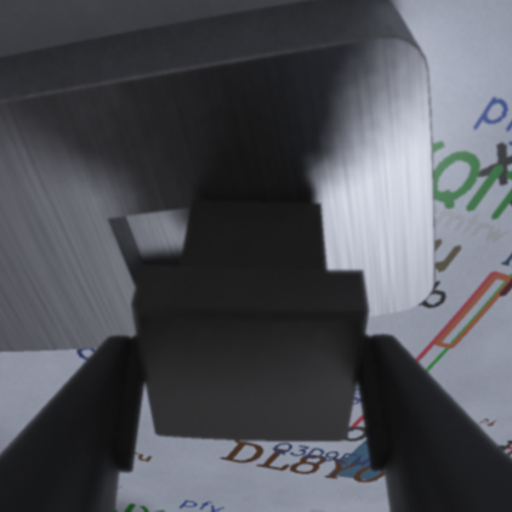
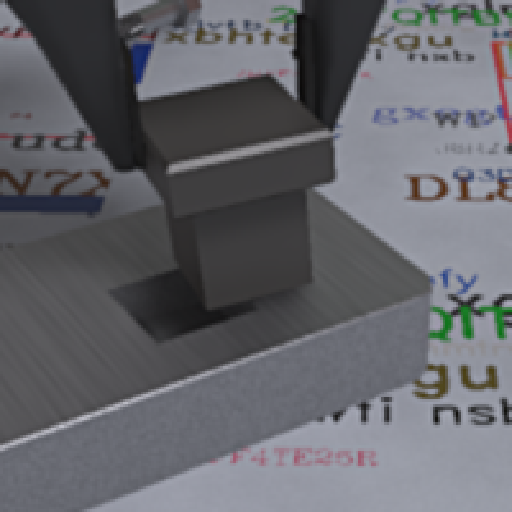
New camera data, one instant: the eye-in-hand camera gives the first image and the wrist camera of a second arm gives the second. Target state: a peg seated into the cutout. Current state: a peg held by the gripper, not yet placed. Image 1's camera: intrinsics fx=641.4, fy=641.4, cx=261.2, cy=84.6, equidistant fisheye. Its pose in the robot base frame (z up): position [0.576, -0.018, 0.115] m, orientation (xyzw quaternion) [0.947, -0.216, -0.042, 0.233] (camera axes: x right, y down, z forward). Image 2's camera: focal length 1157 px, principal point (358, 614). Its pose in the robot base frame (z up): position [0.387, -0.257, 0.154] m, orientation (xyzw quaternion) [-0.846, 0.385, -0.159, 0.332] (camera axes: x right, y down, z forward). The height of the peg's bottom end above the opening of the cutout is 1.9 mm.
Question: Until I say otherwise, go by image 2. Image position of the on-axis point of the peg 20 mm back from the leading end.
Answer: (231, 180)
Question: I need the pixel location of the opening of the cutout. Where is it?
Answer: (182, 300)
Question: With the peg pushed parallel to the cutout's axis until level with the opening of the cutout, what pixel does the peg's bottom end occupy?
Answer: (242, 278)
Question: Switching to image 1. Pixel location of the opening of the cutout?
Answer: (182, 256)
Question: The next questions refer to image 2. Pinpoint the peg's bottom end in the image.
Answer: (242, 270)
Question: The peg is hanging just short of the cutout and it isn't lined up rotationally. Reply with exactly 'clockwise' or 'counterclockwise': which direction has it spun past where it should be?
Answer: clockwise
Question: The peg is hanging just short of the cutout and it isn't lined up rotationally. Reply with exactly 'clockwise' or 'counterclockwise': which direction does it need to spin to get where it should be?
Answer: counterclockwise
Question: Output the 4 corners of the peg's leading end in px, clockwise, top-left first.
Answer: (173, 258), (274, 234), (313, 282), (207, 310)
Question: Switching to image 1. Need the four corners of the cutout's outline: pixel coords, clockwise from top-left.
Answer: (107, 218), (228, 202), (252, 290), (142, 303)
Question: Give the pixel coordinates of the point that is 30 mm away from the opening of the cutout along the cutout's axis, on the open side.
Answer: (168, 378)
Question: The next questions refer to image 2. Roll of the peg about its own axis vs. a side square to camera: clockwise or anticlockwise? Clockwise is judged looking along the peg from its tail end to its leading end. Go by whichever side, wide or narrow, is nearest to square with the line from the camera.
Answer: anticlockwise
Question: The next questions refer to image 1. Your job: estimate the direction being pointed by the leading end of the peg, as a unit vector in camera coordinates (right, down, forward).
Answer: [0.02, -0.43, 0.90]
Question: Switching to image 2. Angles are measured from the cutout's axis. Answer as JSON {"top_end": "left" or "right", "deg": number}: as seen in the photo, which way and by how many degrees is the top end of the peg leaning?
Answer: {"top_end": "left", "deg": 3}
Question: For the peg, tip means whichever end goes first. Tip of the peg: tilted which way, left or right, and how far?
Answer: 3° to the right
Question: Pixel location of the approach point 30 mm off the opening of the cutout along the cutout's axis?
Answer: (166, 161)
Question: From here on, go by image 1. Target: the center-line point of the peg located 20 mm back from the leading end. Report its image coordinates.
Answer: (252, 327)
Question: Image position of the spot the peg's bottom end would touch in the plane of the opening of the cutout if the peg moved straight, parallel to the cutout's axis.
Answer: (256, 244)
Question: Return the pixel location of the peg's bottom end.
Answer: (256, 251)
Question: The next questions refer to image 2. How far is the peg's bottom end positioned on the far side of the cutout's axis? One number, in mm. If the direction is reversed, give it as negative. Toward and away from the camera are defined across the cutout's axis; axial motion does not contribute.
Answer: 7.1
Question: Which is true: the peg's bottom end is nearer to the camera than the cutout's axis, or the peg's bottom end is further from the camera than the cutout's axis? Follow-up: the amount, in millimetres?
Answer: 7.1 mm further
